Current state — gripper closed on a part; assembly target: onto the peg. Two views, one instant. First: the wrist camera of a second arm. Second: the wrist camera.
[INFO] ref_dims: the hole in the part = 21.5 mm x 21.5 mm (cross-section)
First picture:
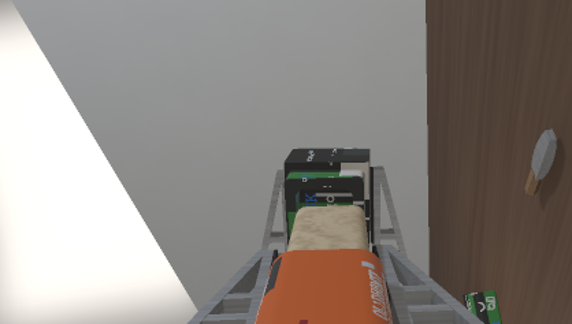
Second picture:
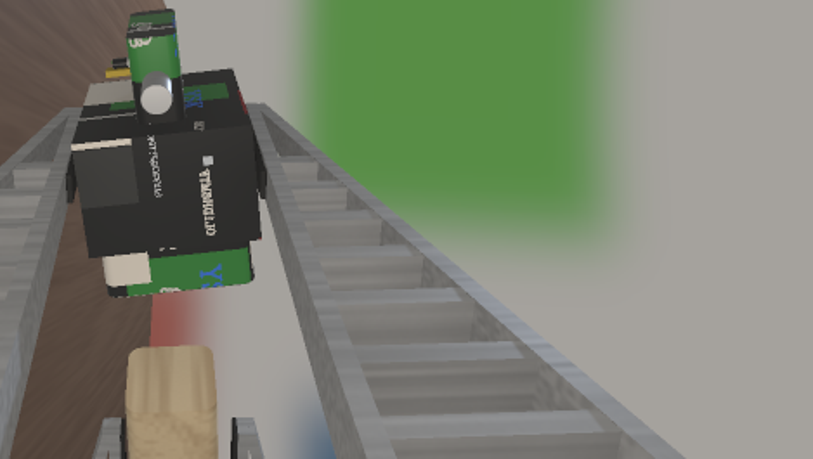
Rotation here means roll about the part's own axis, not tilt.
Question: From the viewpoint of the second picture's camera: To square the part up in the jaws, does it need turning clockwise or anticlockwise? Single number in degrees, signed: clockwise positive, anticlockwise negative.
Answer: 0

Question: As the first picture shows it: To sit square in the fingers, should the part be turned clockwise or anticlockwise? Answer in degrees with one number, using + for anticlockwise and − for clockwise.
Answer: 0
